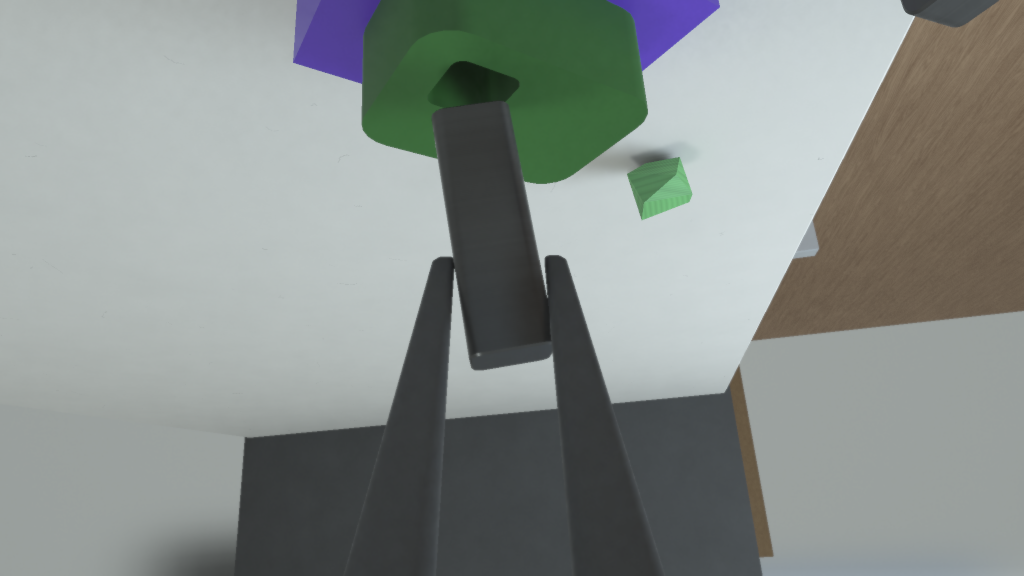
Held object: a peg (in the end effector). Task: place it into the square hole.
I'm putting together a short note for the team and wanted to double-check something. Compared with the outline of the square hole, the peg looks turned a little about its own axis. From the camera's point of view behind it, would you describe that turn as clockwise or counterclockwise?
Counterclockwise
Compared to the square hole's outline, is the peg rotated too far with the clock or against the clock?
against
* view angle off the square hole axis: 54°
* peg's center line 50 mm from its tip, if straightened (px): (479, 311)
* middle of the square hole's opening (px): (473, 91)
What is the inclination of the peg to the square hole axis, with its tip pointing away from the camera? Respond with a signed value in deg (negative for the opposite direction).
-2
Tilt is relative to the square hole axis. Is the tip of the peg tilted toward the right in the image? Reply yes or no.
no
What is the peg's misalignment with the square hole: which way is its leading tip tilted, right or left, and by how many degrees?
Left, 7 degrees
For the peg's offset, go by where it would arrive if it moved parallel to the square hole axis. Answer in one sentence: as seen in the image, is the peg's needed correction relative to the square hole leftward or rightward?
Its needed correction is rightward.
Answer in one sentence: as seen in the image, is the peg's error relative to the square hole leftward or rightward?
Its error is leftward.
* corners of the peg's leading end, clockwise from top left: (431, 109), (506, 99), (506, 138), (438, 148)
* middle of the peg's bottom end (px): (471, 125)
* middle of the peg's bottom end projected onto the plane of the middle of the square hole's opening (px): (469, 90)
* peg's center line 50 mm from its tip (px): (504, 311)
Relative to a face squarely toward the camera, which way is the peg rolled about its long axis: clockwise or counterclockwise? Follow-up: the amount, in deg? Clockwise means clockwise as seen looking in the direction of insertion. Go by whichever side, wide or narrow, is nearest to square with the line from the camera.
clockwise, 3°
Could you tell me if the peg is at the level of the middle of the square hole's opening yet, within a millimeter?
no
